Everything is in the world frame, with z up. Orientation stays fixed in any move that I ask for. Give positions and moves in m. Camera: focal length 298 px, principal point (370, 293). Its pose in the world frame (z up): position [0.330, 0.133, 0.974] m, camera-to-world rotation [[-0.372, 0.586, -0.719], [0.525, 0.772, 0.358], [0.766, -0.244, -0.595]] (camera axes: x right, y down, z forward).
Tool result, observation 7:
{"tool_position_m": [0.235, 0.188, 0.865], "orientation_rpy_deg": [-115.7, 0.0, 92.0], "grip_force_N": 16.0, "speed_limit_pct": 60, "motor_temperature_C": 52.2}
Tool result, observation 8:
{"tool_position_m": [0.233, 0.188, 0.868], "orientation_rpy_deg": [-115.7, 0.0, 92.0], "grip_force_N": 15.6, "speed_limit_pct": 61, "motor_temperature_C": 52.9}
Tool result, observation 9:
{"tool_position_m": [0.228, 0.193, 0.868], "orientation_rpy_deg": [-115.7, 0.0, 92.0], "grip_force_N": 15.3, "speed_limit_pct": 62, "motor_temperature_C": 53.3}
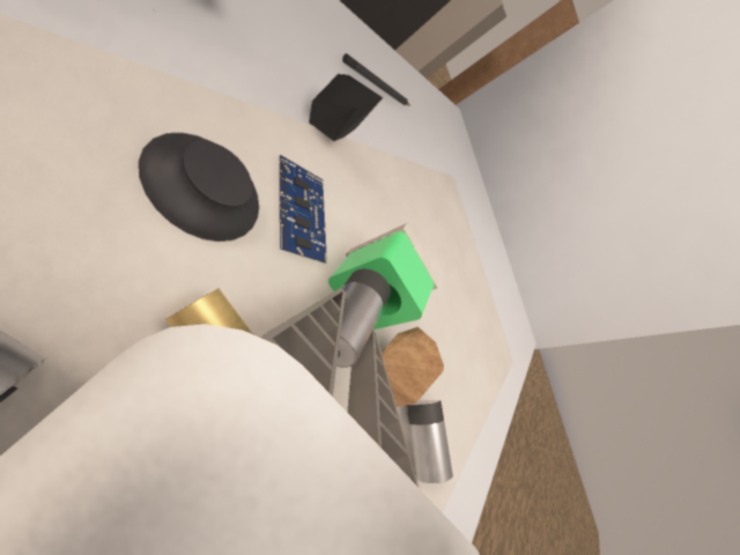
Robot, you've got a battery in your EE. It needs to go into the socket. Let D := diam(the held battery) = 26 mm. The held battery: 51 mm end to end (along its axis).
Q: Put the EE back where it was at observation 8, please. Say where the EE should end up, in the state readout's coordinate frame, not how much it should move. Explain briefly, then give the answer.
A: Now at [0.228, 0.193, 0.868]
Move by [0.005, -0.005, 0.000]
x: 0.228 + 0.005 = 0.233
y: 0.193 - 0.005 = 0.188
z: 0.868 + 0.000 = 0.868
So: [0.233, 0.188, 0.868]
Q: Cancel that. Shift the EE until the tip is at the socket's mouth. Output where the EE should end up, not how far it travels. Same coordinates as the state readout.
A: [0.224, 0.205, 0.867]
